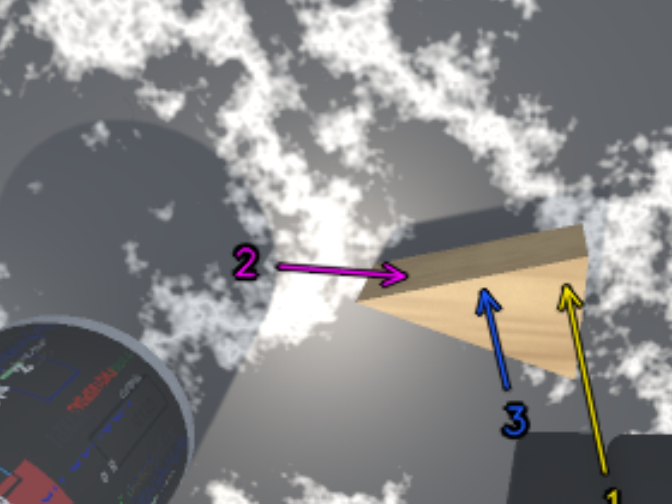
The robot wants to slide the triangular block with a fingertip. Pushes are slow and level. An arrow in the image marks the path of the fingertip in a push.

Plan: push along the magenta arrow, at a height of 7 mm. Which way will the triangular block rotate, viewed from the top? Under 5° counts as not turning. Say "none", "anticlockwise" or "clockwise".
none
